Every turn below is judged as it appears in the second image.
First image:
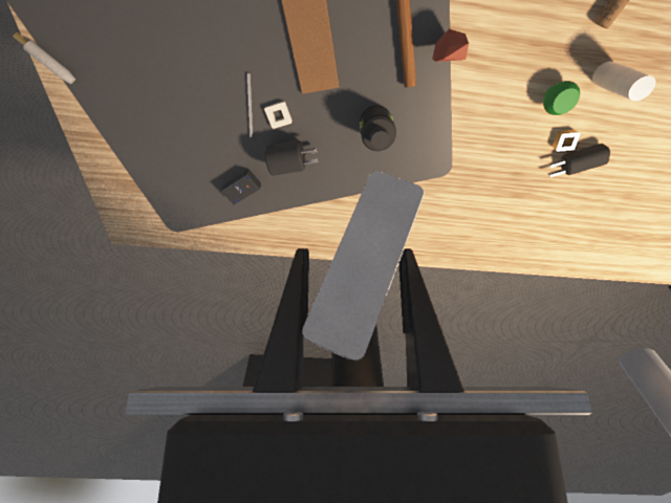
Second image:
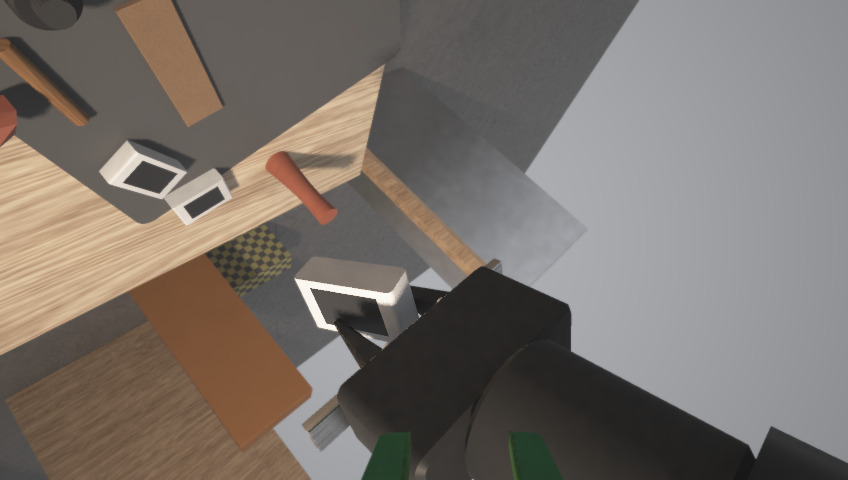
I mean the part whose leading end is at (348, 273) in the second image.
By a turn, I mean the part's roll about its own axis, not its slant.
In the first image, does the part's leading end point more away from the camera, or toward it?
away
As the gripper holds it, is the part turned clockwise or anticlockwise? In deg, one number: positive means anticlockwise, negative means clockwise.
+23
